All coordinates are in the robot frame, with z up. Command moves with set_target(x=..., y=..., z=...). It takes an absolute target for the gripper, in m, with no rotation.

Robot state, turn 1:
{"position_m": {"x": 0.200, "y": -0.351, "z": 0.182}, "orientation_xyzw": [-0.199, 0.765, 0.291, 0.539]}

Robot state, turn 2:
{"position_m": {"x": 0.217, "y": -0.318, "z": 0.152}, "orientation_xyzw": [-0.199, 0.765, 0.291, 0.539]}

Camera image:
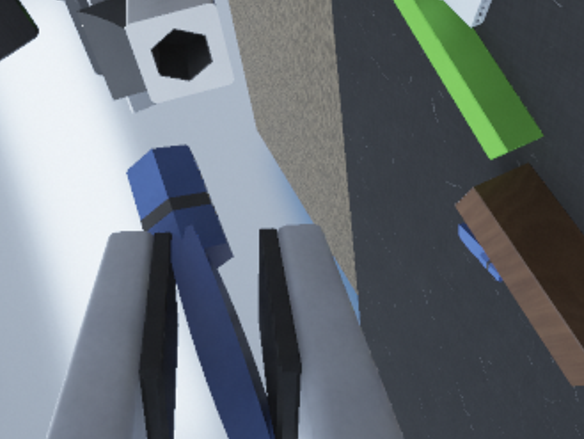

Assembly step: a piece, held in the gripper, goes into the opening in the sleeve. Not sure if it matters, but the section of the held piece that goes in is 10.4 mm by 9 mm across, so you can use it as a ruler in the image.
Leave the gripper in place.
set_target(x=0.217, y=-0.318, z=0.152)

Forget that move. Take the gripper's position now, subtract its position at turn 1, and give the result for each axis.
{"x": 0.017, "y": 0.033, "z": -0.030}

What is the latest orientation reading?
[-0.199, 0.765, 0.291, 0.539]
